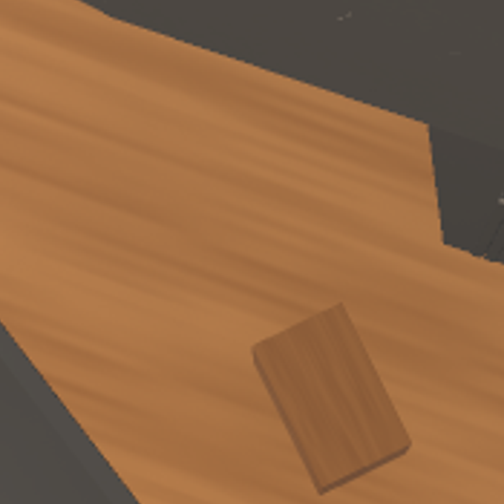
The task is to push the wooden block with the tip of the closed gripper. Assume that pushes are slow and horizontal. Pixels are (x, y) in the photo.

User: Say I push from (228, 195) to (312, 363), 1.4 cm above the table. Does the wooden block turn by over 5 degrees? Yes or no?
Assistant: No

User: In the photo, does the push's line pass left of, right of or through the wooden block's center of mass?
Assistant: Through it

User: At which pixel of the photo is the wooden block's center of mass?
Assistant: (330, 401)

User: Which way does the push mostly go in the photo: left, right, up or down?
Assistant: down
